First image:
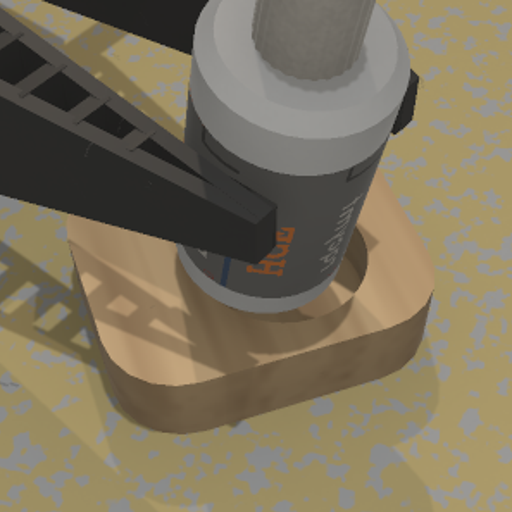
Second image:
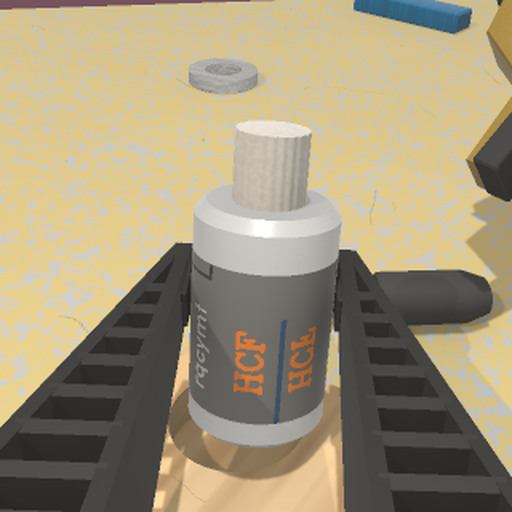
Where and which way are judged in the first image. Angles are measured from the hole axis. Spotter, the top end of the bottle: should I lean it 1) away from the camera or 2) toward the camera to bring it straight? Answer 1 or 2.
1
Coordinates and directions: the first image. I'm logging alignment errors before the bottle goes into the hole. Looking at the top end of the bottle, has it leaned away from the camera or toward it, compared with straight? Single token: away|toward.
toward
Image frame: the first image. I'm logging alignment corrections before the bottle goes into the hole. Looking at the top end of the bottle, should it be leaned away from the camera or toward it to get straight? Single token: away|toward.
away
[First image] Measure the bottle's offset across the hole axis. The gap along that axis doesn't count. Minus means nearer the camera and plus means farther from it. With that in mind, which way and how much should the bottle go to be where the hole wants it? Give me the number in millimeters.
+1.4 mm
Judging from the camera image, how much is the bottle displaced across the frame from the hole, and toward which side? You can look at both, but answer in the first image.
3.8 mm toward the left
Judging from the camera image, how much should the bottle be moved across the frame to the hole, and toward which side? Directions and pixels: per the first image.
3.8 mm toward the right
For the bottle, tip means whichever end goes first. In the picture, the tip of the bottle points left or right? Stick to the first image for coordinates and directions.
left
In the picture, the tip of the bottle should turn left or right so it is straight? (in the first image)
right
